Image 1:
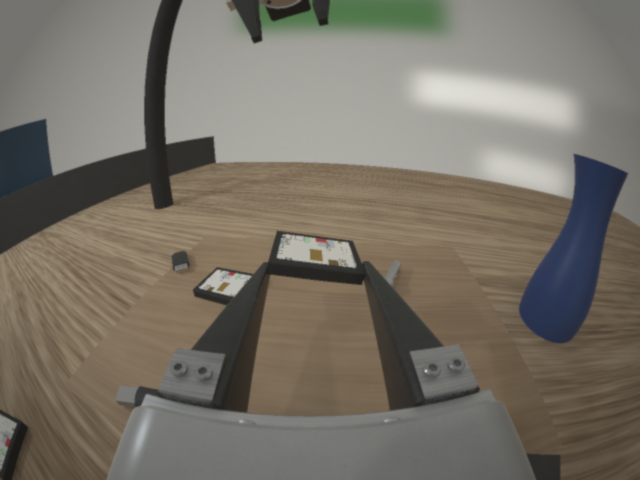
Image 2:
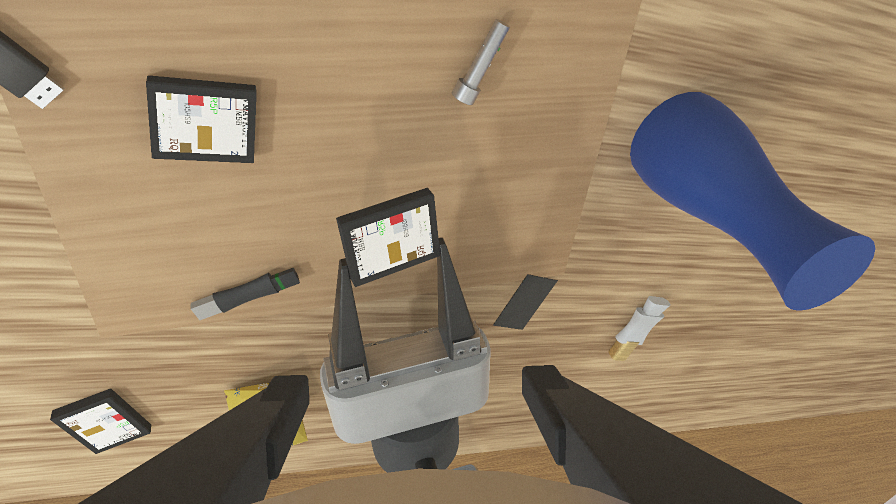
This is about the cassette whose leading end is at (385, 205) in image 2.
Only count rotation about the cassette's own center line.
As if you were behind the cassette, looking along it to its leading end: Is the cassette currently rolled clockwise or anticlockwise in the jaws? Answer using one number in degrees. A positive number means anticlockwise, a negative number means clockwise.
-10
